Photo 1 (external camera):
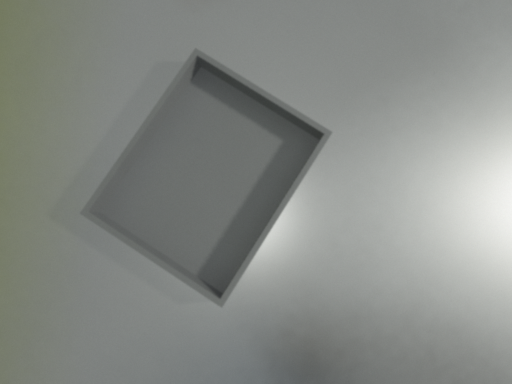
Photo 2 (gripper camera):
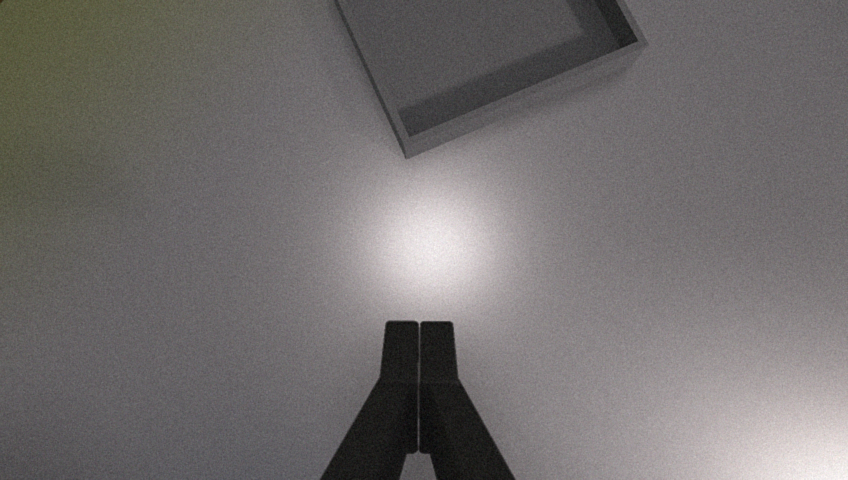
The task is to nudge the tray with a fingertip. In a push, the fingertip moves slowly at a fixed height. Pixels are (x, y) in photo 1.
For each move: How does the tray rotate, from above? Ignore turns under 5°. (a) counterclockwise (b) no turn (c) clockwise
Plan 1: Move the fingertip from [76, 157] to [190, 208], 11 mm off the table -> a
